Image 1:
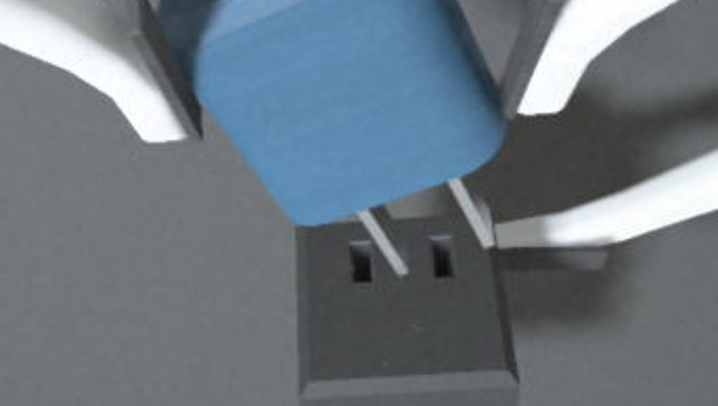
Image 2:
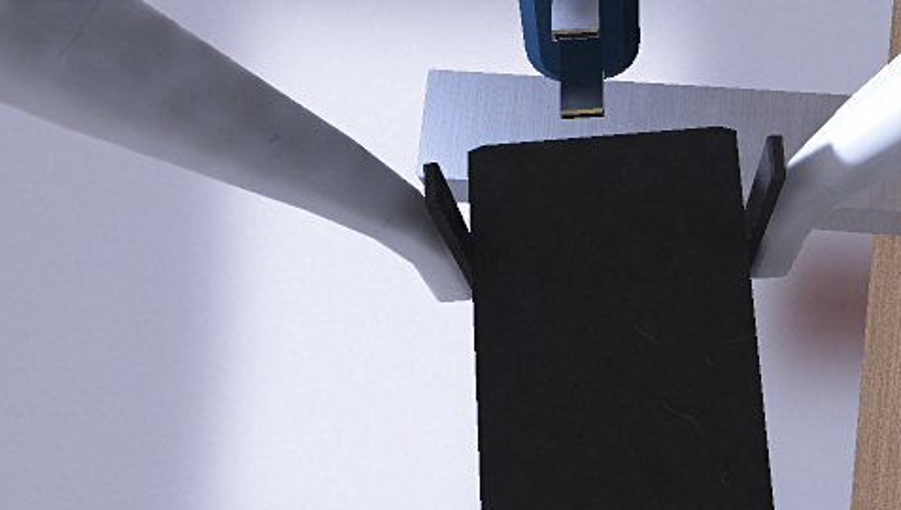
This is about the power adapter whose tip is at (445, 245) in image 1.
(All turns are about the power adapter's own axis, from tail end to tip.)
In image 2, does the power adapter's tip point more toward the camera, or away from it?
toward
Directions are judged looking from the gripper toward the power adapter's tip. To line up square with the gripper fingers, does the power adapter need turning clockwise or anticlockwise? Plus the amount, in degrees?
0°
